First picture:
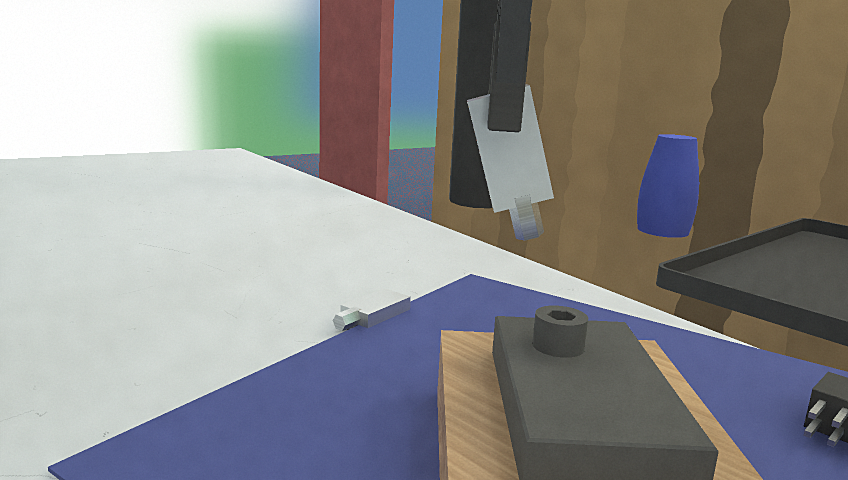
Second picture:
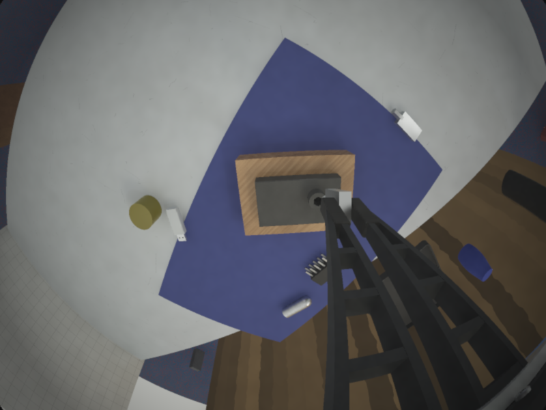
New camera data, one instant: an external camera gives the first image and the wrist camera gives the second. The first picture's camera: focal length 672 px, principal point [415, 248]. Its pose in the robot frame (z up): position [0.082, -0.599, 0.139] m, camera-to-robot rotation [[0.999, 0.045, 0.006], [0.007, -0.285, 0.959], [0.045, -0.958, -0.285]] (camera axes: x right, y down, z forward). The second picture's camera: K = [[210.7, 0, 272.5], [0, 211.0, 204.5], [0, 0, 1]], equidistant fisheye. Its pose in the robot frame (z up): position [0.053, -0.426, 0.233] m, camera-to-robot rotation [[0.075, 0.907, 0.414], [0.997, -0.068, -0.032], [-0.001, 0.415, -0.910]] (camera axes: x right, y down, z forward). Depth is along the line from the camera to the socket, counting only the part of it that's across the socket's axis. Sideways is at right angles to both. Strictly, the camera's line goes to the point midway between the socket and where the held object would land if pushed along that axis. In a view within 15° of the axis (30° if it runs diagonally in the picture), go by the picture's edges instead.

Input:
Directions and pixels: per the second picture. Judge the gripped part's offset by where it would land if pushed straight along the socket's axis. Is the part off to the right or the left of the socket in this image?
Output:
The right

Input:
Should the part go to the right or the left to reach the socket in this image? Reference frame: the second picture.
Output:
The left

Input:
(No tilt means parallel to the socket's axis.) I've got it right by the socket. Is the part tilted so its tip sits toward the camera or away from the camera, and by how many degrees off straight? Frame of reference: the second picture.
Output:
Tip away from the camera, 16°

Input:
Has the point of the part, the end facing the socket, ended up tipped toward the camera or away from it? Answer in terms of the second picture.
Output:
Away from it

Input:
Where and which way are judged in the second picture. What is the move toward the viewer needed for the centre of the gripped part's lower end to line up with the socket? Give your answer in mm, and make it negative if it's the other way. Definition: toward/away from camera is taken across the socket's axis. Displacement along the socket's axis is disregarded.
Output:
-11

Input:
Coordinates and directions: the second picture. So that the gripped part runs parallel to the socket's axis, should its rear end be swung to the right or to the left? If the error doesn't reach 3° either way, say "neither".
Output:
Left

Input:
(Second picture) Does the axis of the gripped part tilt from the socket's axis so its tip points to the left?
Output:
Yes
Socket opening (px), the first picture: [561, 315]
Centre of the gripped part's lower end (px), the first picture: [530, 235]
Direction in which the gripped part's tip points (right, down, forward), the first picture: [0.26, 0.93, 0.27]
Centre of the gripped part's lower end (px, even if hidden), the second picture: [326, 200]
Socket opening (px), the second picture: [318, 201]
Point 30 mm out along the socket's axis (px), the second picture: [325, 216]
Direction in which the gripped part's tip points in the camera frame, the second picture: [0.02, -0.12, 0.99]
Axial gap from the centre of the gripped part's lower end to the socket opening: 27 mm
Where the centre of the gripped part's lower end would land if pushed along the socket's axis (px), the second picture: [320, 188]
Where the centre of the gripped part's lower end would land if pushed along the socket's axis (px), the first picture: [522, 311]

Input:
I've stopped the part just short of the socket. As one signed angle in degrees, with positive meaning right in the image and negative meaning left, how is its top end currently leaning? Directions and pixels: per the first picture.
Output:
-17°

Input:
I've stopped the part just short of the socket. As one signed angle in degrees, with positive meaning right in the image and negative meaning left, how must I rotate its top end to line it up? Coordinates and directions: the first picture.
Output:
17°
